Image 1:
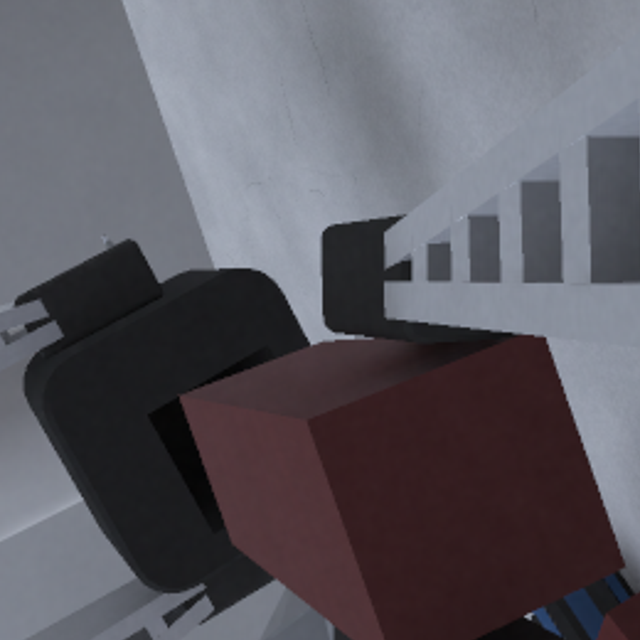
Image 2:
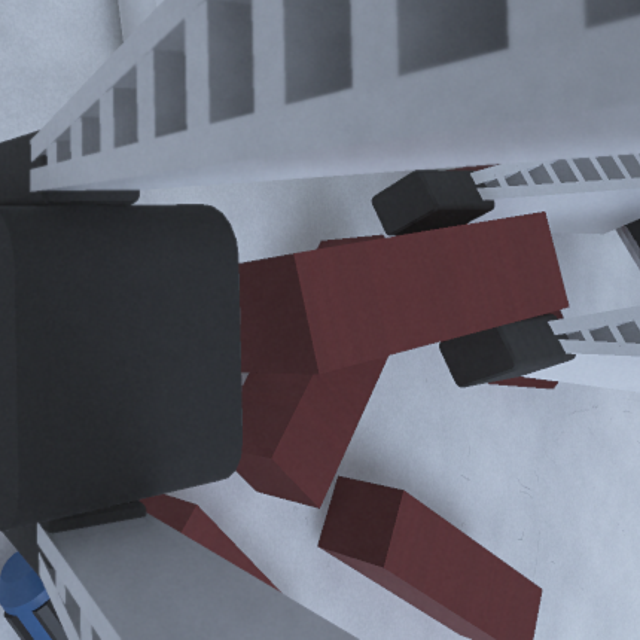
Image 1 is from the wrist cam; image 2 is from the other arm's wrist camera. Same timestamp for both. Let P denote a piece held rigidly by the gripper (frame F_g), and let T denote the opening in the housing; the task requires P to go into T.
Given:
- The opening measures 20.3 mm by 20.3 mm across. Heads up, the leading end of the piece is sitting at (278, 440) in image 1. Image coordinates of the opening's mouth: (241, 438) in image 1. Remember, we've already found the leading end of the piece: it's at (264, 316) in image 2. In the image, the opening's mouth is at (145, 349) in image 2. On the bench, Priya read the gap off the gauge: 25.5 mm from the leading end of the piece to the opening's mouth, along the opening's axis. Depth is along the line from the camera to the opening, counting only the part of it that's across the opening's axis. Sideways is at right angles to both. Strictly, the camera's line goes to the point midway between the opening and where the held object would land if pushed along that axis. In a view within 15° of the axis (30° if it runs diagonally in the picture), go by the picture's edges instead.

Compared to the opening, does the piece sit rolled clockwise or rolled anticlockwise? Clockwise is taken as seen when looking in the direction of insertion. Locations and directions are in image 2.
clockwise
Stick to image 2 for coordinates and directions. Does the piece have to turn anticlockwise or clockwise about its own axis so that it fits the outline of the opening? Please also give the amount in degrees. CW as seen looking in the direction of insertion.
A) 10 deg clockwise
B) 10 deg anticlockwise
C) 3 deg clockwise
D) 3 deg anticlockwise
B
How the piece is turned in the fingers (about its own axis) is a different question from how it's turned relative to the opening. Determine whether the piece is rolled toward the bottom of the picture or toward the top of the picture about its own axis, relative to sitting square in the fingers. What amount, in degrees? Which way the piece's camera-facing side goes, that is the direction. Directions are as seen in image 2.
17 deg down
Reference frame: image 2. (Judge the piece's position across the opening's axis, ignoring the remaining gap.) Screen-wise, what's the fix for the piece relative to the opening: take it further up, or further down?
Take it further down on the screen.
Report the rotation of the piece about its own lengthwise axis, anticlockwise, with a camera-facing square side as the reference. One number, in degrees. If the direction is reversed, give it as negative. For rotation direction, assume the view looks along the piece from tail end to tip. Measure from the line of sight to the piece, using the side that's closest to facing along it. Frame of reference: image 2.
5
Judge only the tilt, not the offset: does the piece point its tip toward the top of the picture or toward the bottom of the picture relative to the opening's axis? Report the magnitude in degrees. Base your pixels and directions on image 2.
5 deg down
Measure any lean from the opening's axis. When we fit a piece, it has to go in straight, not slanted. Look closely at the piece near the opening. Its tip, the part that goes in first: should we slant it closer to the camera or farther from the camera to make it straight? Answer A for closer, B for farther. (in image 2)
A
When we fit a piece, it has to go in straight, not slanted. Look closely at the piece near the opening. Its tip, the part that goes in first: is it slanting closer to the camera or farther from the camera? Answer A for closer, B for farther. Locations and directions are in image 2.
B
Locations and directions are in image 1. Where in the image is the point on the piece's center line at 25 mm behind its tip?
(326, 454)
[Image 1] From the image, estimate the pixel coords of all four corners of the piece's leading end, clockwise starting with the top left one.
(178, 395), (323, 341), (374, 483), (232, 543)
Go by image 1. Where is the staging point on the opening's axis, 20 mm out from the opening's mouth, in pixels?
(278, 456)
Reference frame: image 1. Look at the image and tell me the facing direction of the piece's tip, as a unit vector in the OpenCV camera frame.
[-0.30, 0.07, 0.95]
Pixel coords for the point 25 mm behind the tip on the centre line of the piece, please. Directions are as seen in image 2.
(364, 295)
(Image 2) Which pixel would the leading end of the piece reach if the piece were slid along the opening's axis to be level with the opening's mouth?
(144, 329)
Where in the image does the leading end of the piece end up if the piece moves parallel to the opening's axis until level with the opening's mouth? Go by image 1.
(230, 420)
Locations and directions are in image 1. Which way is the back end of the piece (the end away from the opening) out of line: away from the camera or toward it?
Toward it
